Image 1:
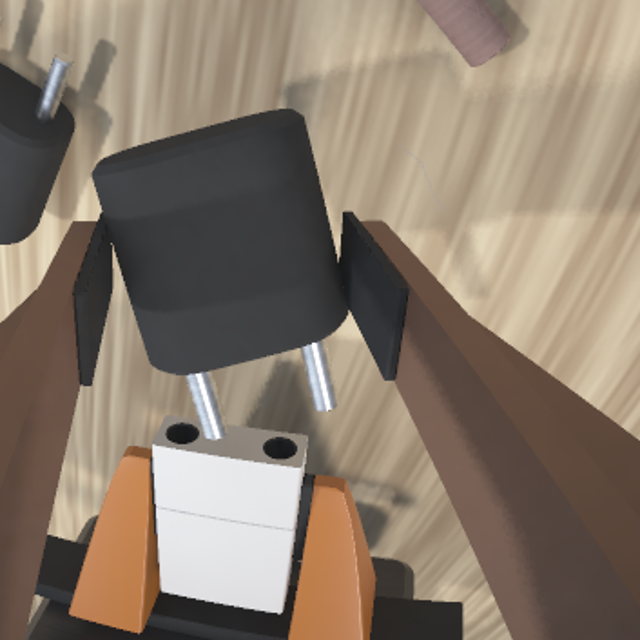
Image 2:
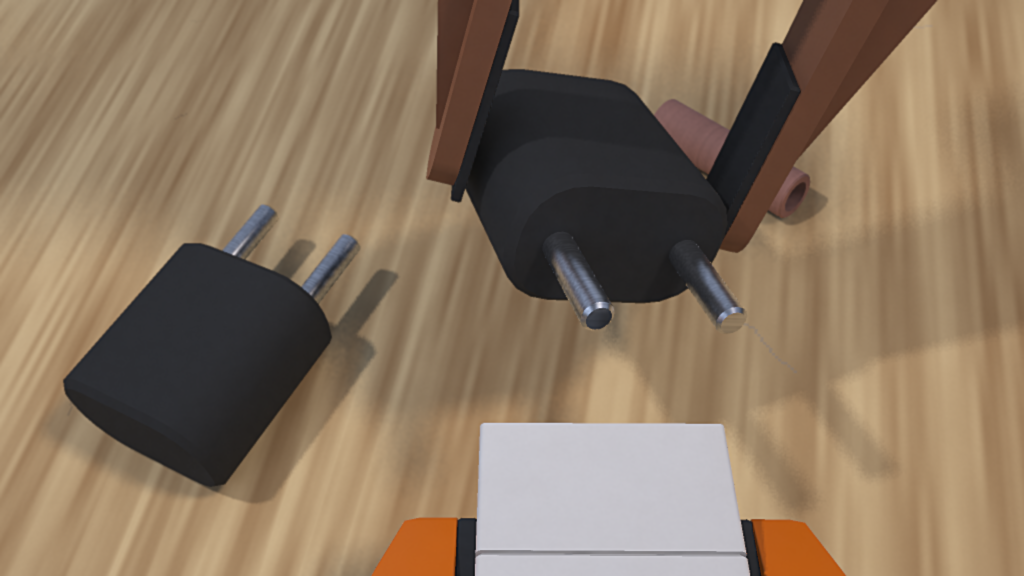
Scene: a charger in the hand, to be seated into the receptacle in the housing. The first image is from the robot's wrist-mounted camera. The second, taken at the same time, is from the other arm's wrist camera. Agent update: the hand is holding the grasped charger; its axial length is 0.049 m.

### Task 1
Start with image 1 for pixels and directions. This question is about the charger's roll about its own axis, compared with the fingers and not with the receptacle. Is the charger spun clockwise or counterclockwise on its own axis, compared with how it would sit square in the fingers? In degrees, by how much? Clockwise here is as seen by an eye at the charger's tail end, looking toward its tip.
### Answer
Clockwise, 1°
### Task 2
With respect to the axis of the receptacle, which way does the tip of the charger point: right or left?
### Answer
Right
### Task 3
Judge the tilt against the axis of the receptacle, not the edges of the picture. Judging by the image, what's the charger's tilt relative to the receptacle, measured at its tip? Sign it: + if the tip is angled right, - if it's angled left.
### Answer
16°
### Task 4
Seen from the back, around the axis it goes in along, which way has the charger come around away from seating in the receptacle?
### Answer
Counterclockwise
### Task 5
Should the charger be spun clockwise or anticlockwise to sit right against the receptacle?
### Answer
clockwise
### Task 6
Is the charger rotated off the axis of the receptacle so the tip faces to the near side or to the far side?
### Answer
Near side
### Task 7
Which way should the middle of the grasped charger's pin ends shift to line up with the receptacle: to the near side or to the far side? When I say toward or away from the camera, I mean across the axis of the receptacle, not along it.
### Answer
Far side
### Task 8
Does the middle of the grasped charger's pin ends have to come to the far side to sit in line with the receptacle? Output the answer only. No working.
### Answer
Yes
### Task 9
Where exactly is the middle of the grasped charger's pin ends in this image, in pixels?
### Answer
x=271, y=420
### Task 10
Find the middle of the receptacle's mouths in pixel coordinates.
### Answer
x=230, y=441
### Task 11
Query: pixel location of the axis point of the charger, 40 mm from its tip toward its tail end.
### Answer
x=210, y=194
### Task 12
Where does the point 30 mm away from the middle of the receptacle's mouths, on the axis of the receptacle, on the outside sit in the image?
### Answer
x=234, y=306
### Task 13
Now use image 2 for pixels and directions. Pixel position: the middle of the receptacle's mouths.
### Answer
x=600, y=448
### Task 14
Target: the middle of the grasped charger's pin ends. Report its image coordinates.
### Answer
x=667, y=320
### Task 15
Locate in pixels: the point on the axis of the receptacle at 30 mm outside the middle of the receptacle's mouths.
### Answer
x=588, y=278
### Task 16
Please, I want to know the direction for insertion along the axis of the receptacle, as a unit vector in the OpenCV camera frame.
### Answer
[-0.01, 0.69, -0.72]
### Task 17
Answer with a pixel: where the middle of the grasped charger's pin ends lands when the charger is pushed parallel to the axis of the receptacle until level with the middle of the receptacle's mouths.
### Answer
x=679, y=404
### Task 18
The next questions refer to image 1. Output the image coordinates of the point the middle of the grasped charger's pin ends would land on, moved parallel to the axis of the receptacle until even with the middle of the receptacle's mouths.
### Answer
x=267, y=477
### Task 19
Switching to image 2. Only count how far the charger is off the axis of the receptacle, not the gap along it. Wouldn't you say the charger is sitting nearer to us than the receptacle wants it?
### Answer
Yes
